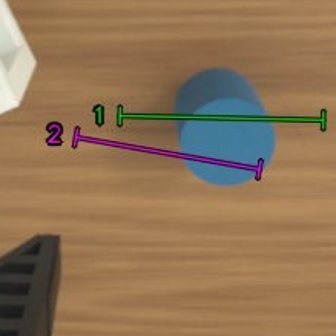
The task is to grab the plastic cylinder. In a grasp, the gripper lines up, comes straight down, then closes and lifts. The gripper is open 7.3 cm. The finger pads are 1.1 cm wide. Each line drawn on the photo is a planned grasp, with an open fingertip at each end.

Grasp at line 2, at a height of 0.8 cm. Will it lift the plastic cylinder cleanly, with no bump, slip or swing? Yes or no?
No
